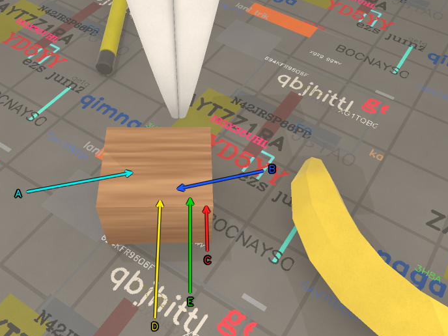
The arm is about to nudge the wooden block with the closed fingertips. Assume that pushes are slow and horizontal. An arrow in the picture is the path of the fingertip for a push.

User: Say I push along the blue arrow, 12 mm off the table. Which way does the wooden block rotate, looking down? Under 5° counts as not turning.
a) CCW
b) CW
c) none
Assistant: c
